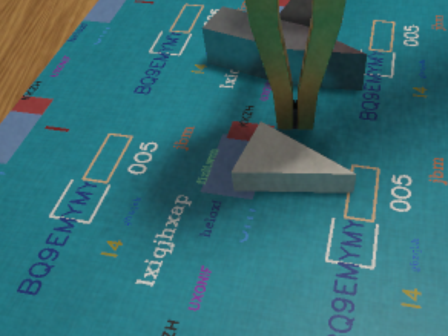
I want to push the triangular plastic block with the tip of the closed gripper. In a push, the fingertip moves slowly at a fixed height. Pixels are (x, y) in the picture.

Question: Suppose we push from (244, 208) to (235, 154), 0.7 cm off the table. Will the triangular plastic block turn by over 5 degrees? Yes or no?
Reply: Yes
